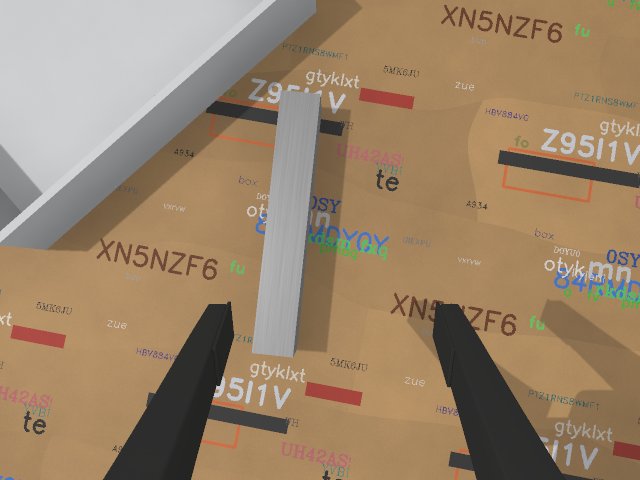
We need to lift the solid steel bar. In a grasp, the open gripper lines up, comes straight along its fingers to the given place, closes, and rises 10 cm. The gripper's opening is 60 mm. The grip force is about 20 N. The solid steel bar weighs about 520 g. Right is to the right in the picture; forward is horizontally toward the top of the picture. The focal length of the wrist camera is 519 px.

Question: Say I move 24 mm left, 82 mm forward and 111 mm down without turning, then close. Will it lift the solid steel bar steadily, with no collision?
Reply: Yes

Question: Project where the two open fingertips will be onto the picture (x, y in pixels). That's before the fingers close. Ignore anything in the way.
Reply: (229, 144) and (343, 143)

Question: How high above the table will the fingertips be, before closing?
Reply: 10 mm

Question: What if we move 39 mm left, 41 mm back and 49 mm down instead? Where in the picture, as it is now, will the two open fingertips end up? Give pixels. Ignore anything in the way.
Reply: (157, 414) and (310, 415)

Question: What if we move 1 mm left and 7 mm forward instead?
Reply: (230, 295) and (431, 295)
